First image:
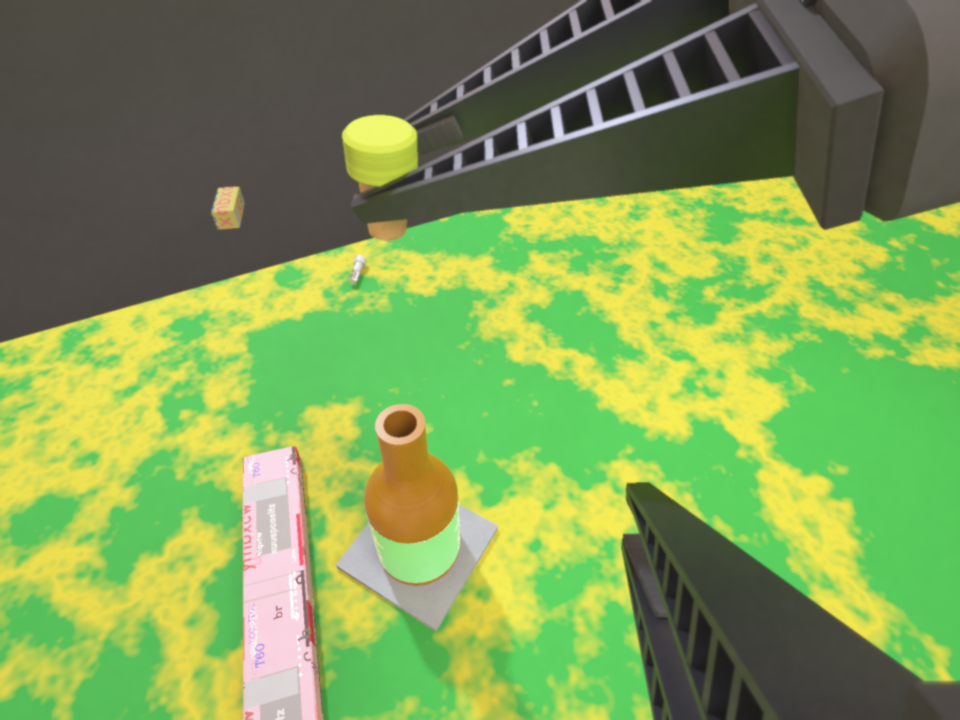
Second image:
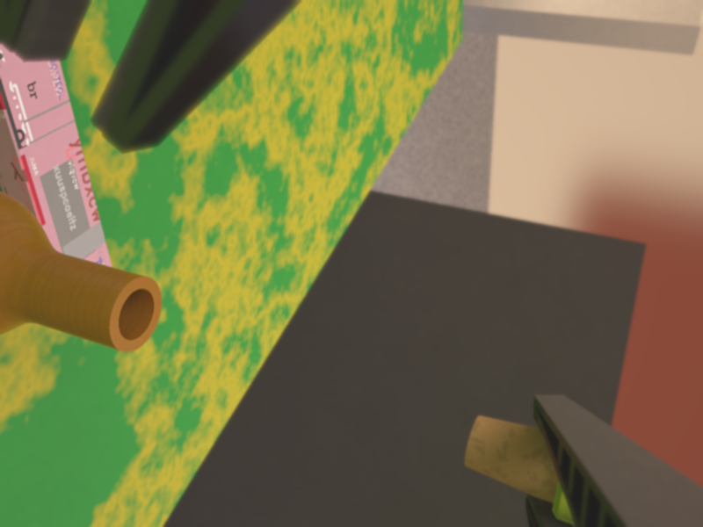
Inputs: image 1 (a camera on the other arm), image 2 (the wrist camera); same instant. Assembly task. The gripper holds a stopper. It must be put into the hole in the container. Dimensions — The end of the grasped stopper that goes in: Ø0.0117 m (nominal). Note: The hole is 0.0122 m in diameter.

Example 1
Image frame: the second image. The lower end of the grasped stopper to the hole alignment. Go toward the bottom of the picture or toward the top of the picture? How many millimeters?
up, 5 mm

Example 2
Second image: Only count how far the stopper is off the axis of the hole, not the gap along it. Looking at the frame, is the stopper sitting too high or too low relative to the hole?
Too low

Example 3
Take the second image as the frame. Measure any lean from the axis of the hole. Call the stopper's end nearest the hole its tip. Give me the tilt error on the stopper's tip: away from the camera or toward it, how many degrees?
Away from the camera, 2°

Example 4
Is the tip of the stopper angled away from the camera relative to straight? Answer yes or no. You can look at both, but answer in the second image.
yes

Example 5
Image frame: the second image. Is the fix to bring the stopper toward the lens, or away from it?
Away from the lens, 2 mm.

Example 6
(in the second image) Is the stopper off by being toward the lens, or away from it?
Toward the lens, 2 mm.
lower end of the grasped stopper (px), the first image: (387, 229)
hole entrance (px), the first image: (400, 423)
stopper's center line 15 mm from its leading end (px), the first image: (383, 176)
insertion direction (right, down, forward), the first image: [-0.01, 0.67, 0.74]
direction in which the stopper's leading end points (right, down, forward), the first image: [-0.05, 0.66, 0.75]
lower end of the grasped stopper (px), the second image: (472, 440)
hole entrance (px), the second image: (136, 314)
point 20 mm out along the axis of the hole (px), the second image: (211, 336)
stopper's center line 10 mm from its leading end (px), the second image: (526, 458)
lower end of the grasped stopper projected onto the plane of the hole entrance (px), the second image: (125, 332)
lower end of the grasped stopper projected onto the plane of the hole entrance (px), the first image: (411, 417)
